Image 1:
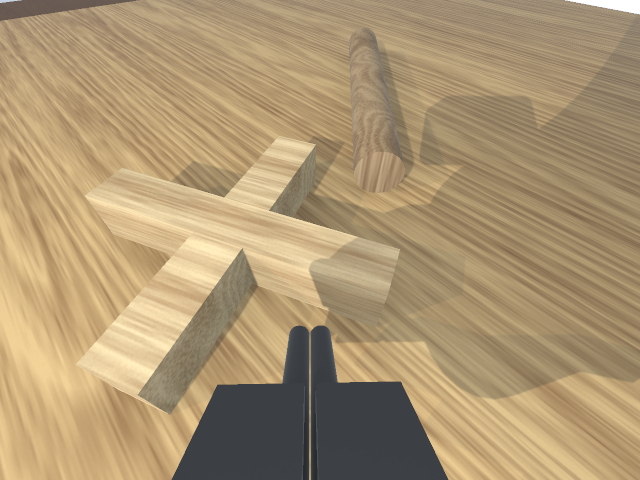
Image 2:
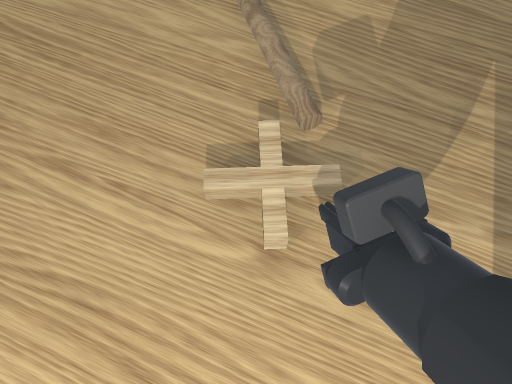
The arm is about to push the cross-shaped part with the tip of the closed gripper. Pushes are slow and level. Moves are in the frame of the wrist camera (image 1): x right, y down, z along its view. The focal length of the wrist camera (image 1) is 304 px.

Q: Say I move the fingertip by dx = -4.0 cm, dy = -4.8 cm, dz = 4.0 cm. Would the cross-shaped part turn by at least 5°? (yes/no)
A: no

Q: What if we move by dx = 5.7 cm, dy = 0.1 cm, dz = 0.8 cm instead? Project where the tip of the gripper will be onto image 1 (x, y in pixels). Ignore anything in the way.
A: (475, 346)
